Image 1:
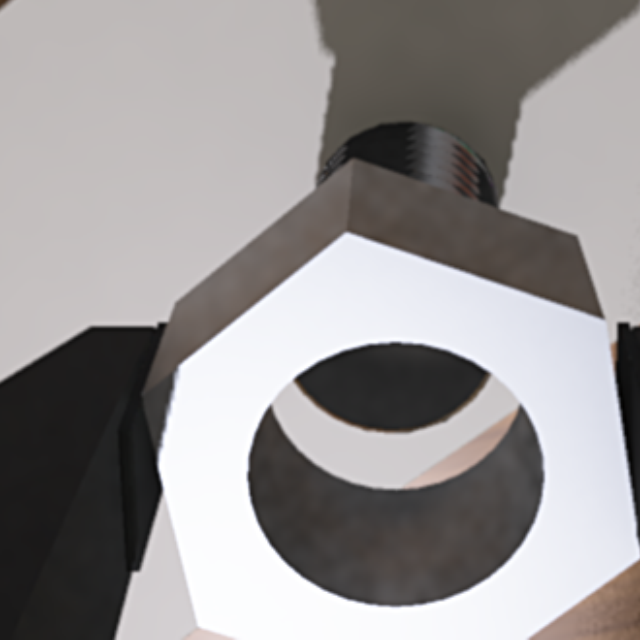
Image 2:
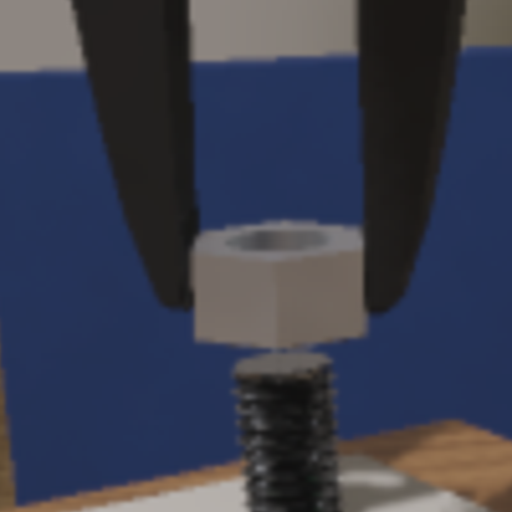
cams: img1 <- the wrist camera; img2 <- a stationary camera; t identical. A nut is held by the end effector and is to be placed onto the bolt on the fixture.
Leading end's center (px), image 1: [395, 373]
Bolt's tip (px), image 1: [388, 333]
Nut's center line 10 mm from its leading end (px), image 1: [395, 431]
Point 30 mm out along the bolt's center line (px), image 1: [364, 515]
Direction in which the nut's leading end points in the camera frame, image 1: [0.00, -0.31, 0.95]
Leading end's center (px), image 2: [283, 327]
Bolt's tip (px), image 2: [282, 362]
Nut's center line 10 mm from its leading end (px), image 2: [281, 276]
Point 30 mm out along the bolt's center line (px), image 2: [268, 209]
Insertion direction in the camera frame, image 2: [0.07, 0.97, 0.24]
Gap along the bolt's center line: 7 mm
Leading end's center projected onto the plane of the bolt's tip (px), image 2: [286, 363]
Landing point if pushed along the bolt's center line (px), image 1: [399, 338]

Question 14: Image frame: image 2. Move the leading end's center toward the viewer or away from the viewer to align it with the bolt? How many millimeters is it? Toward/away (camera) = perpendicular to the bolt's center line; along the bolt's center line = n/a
1 mm away

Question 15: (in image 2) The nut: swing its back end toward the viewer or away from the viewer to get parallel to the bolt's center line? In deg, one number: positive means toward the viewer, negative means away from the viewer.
-1

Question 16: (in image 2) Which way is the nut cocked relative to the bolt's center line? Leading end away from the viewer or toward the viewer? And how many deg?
1° away

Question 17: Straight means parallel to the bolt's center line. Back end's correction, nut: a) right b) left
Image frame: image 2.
b

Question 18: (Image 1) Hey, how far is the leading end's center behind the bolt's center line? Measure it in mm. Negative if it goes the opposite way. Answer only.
0
